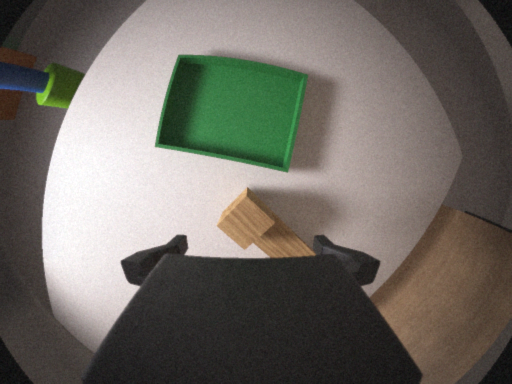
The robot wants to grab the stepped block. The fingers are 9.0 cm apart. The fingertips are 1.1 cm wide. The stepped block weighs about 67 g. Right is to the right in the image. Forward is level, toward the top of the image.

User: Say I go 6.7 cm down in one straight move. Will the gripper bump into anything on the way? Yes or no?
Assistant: No
